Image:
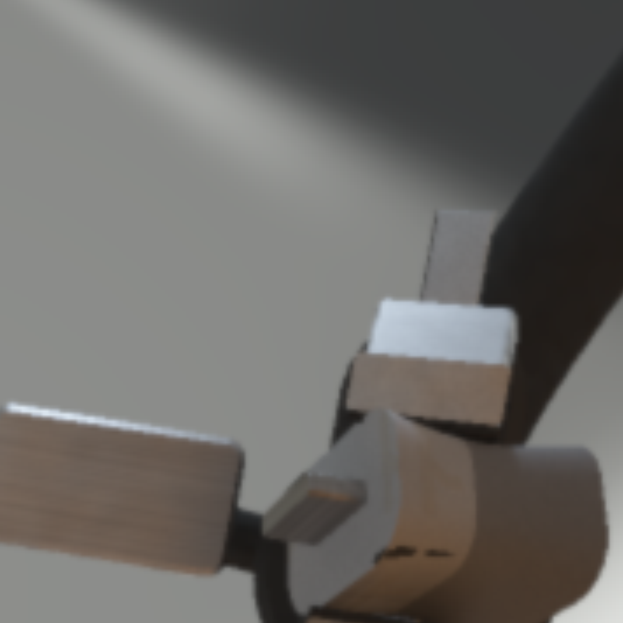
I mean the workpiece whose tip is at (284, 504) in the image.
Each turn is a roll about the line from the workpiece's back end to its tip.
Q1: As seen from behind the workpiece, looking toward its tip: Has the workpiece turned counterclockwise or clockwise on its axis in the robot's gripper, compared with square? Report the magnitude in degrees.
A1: Clockwise, 25.1 deg
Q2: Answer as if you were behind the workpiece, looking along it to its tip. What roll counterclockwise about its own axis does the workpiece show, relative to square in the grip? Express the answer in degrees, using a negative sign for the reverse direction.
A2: -25.1
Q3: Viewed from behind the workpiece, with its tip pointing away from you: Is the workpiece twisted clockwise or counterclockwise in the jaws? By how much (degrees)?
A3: Clockwise, 25.1 deg
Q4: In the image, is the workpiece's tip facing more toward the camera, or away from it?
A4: Toward
